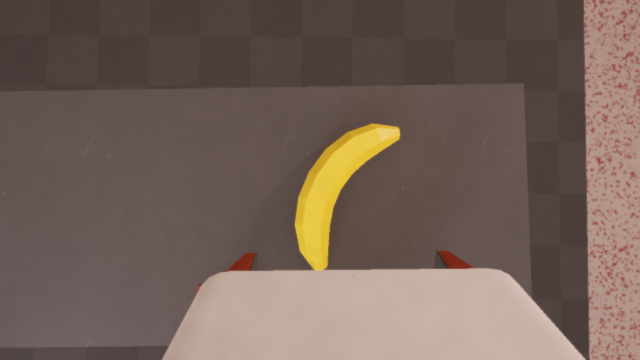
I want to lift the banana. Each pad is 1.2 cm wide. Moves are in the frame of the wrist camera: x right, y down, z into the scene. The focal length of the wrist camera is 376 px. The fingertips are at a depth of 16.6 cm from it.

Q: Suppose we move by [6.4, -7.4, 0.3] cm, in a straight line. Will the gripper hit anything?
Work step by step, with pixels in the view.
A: Path of the gripper's tip: [346, 263] to [488, 97]
Height above the table: 16.0 cm to 16.0 cm
Nothing is in the way.
Answer: No

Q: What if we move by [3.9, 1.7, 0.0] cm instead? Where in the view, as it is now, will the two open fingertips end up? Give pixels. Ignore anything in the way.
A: [345, 302] and [522, 300]

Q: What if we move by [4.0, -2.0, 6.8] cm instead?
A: [339, 207] and [465, 205]

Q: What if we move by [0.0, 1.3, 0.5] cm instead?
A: [259, 291] and [430, 289]

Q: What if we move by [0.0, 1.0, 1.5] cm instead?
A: [263, 278] and [424, 276]
